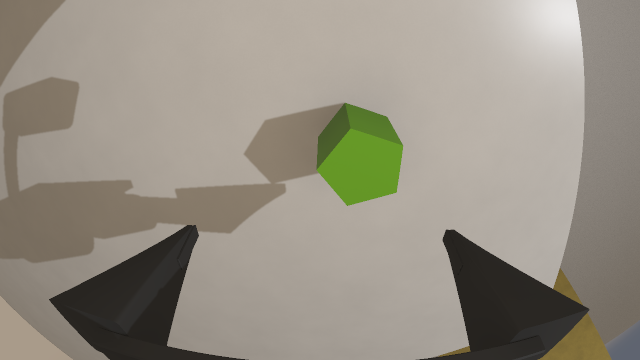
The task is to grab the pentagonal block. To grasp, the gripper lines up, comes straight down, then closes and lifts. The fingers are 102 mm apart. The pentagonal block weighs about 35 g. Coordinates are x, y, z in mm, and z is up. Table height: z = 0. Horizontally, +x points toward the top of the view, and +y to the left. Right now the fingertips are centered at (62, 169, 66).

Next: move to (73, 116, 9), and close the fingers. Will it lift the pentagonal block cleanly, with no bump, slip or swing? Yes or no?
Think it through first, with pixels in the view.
Open fingertips: (326, 145) and (495, 152)
Their height above the table: 9 mm
Way in: a finger hits the pentagonal block at (325, 165).
Answer: No

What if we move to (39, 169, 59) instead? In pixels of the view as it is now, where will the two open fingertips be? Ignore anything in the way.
(214, 255) and (426, 258)

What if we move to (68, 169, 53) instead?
(204, 198) and (438, 202)

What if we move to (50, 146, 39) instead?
(265, 212) and (461, 214)

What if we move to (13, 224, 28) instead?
(161, 242) and (314, 252)
